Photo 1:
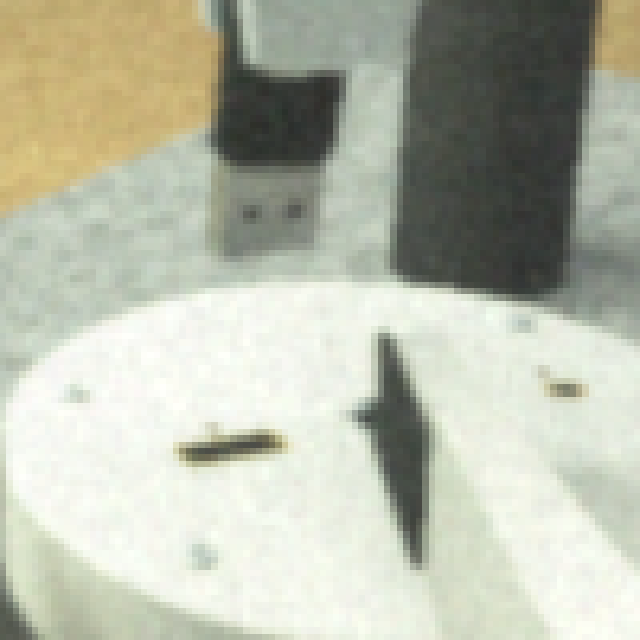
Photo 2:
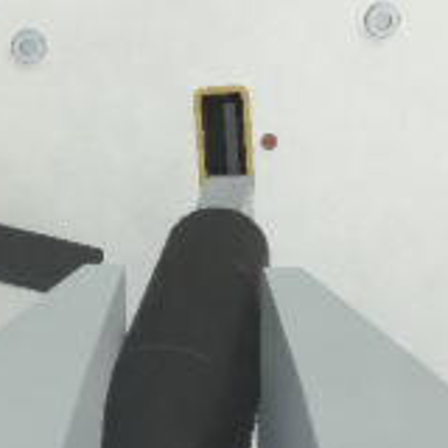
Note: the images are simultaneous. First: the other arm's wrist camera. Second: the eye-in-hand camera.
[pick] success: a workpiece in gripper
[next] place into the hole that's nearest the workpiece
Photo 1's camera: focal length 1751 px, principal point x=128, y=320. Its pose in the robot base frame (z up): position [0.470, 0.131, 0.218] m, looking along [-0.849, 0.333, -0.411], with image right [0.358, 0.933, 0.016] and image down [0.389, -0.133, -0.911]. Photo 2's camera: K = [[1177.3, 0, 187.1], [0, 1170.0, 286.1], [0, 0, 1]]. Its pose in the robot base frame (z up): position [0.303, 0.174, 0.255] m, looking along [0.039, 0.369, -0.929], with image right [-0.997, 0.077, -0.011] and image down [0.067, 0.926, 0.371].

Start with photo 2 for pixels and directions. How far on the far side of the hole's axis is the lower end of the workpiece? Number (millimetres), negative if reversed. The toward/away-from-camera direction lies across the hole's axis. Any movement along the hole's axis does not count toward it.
+2.4
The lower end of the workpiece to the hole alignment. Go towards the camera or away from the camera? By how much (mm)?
Towards, 2.4 mm
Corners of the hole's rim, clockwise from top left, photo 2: x=199, y=94, x=242, y=91, x=248, y=193, x=207, y=196
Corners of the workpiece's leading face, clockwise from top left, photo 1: x=202, y=243, x=297, y=233, x=314, y=251, x=218, y=262
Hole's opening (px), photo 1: x=231, y=448
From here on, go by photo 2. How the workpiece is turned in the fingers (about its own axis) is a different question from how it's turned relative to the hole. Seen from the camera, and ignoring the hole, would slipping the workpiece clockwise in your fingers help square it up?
Yes
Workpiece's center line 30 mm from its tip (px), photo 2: x=194, y=371
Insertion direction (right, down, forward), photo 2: [0.01, -0.37, 0.93]
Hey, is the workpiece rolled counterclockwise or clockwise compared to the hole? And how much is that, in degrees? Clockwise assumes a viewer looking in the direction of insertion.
Counterclockwise, 0.2°
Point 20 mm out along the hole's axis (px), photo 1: x=238, y=293
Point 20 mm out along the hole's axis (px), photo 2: x=227, y=194
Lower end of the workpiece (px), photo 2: x=233, y=232
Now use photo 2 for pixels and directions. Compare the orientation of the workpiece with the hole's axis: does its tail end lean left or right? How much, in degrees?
Left, 7.2°
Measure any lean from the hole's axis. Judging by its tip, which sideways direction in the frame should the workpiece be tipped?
Left
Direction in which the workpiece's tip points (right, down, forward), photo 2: [0.13, -0.40, 0.91]
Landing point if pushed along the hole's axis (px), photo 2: x=227, y=163
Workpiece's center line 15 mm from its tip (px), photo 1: x=275, y=126
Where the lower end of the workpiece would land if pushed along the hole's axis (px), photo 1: x=248, y=443
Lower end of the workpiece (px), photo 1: x=258, y=247
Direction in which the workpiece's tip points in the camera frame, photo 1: [-0.08, 0.86, 0.51]
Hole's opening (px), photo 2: x=224, y=144
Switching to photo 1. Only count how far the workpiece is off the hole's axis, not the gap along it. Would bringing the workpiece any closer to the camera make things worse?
No
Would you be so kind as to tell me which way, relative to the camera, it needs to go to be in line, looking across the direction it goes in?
Toward the camera
